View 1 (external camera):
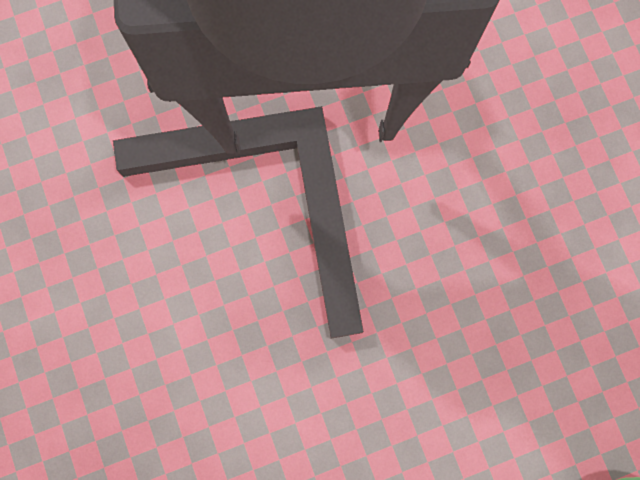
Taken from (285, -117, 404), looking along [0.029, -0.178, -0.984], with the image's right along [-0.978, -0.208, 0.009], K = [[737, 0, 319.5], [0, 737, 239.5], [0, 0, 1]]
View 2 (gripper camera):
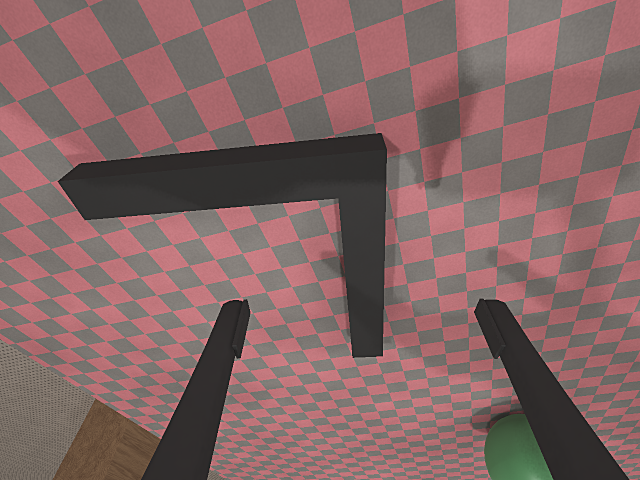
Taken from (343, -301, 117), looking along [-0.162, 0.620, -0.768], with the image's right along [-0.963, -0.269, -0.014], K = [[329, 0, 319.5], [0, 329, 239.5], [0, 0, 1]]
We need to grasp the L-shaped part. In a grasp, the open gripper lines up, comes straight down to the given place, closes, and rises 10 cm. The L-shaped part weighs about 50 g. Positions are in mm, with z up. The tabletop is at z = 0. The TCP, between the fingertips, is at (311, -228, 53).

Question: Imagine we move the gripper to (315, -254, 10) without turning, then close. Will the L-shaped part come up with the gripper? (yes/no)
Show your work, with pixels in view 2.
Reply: Open fingertips: (267, 163) and (463, 160)
Their height above the table: 10 mm
Way in: a finger hits the L-shaped part at (267, 176).
Answer: no
